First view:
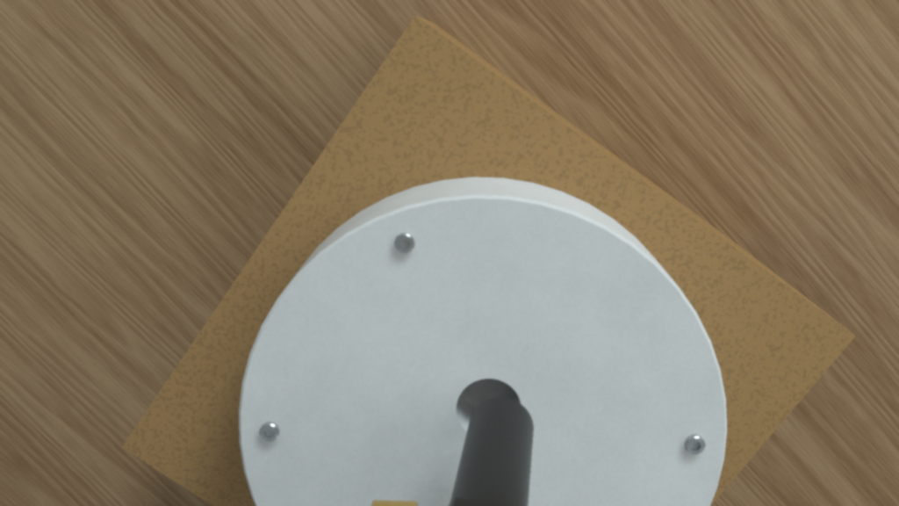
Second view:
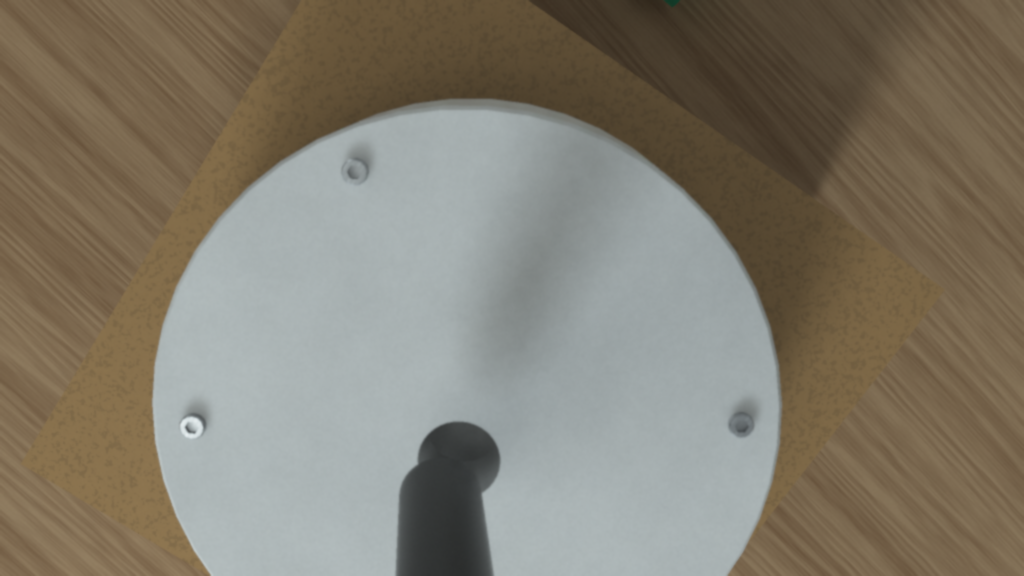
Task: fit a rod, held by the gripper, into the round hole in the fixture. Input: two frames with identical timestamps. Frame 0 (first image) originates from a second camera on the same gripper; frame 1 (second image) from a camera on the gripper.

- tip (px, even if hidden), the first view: [501, 423]
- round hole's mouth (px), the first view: [488, 409]
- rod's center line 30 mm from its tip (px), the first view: [491, 487]
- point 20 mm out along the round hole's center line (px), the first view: [490, 445]
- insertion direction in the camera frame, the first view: [0.02, -0.22, 0.98]
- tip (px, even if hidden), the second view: [440, 491]
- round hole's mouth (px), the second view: [458, 460]
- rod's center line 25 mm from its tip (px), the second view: [443, 556]
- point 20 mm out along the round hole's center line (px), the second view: [452, 505]
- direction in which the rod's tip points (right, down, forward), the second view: [-0.09, -0.20, 0.97]
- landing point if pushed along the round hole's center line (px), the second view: [444, 467]
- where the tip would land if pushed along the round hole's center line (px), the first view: [500, 404]

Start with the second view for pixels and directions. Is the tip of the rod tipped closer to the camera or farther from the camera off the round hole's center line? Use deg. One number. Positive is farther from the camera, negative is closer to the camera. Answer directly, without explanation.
1

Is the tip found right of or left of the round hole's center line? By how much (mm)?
left, 2.4 mm

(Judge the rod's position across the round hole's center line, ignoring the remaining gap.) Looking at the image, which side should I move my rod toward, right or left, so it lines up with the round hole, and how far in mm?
Right, 2.4 mm

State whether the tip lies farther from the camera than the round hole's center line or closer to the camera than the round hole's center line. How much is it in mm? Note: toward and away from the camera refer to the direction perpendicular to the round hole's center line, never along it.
farther, 1.7 mm

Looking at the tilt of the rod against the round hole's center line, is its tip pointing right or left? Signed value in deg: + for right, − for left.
-5

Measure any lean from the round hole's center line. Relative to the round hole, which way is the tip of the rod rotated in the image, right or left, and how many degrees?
Left, 5 degrees
